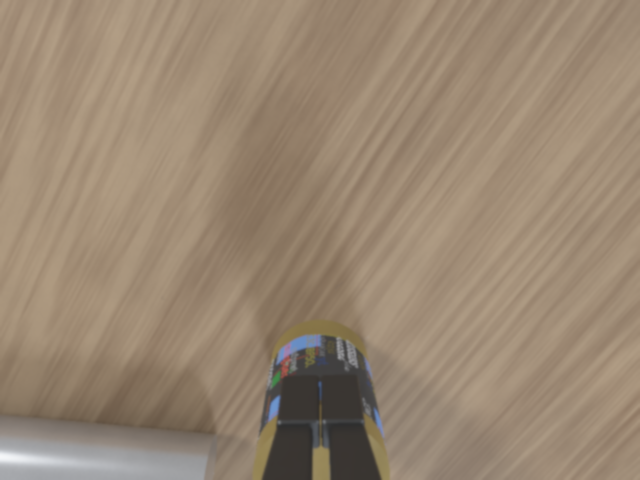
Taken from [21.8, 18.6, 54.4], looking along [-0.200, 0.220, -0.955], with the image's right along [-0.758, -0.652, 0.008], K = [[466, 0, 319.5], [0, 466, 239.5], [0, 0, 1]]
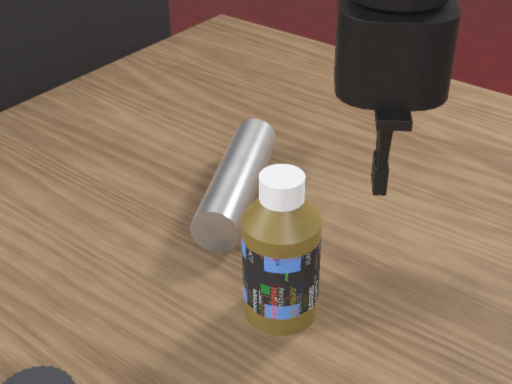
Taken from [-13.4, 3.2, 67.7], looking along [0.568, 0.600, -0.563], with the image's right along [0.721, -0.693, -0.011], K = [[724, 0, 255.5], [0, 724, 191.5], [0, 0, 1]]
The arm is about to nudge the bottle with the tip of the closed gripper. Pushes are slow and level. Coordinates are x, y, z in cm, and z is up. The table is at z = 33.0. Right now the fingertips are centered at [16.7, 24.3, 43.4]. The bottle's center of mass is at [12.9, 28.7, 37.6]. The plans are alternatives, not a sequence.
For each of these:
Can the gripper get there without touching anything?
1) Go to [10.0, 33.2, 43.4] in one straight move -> No
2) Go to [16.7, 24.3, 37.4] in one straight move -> Yes
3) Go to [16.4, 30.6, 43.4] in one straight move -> Yes
